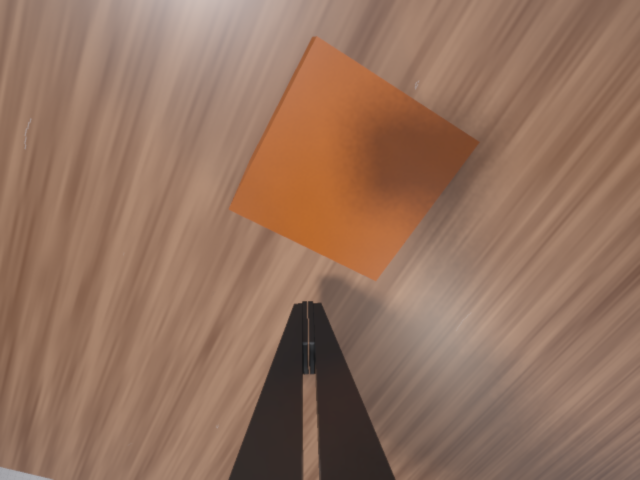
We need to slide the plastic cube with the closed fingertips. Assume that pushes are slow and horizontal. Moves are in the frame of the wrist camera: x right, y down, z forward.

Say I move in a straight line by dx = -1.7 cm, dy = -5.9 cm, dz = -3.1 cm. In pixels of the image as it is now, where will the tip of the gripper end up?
(251, 146)

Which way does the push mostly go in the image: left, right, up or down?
up

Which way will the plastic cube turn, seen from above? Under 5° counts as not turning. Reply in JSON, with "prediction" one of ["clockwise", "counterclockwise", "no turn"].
{"prediction": "clockwise"}

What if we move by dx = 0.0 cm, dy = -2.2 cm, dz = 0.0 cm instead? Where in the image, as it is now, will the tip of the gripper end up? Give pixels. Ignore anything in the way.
(307, 260)

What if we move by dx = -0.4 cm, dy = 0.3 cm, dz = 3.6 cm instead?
(302, 307)

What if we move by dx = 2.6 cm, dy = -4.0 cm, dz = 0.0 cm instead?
(372, 213)

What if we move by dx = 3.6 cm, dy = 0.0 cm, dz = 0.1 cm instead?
(397, 314)

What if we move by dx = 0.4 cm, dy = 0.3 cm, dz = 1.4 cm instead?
(318, 317)

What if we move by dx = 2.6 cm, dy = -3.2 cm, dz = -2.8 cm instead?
(386, 232)

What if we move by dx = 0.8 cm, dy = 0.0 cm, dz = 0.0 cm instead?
(328, 315)

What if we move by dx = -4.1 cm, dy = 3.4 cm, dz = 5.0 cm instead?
(232, 362)
